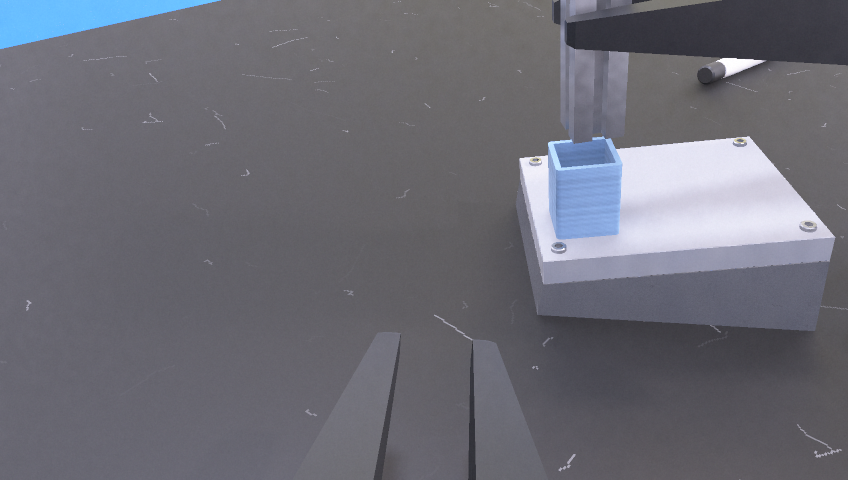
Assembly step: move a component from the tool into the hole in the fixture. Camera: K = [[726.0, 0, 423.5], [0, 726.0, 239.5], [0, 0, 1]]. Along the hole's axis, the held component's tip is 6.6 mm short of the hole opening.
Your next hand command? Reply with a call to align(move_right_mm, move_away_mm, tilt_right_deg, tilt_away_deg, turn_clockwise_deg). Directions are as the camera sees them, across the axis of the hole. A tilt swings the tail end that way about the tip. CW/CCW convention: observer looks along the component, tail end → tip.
align(-2.1, -2.9, 0, 2, 6)
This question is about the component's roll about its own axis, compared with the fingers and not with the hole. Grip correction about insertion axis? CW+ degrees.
+4°
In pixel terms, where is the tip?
[591, 128]
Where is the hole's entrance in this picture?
[583, 152]
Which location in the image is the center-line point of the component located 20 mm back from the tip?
[593, 65]
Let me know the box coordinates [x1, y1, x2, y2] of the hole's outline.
[553, 138, 616, 167]
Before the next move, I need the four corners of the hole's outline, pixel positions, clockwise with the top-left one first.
[553, 143], [605, 138], [616, 162], [561, 167]
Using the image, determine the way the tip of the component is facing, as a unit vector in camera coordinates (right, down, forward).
[0.11, 0.81, 0.58]
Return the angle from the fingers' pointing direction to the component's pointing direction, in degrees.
92
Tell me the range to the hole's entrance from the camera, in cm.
22.7 cm
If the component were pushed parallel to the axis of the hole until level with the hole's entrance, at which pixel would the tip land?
[591, 148]
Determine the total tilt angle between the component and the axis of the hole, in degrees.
2
